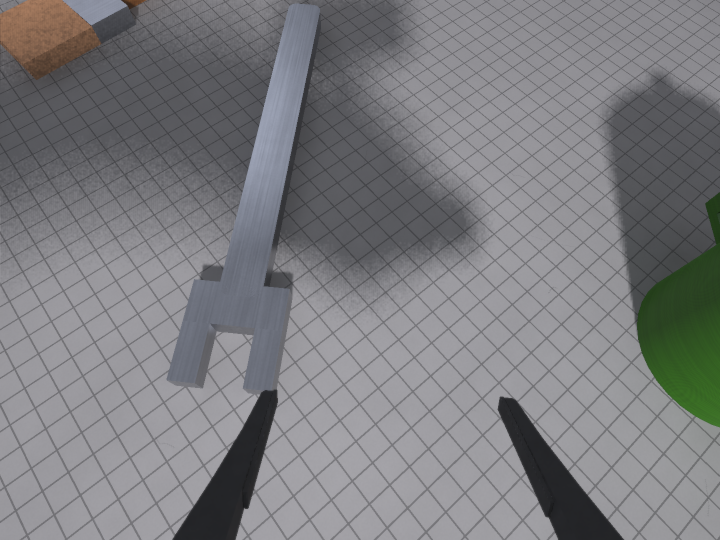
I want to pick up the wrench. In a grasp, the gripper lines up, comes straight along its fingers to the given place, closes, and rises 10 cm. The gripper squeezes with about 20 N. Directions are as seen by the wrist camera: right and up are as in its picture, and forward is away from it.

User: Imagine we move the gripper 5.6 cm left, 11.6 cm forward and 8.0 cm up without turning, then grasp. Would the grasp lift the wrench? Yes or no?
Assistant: Yes

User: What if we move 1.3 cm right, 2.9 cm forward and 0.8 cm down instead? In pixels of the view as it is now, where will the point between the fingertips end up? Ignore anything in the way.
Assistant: (423, 400)

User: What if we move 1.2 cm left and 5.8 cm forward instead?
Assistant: (348, 357)

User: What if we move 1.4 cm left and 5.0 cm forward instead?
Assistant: (342, 362)

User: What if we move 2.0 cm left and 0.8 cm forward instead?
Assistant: (314, 391)

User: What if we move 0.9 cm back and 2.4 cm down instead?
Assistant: (390, 505)
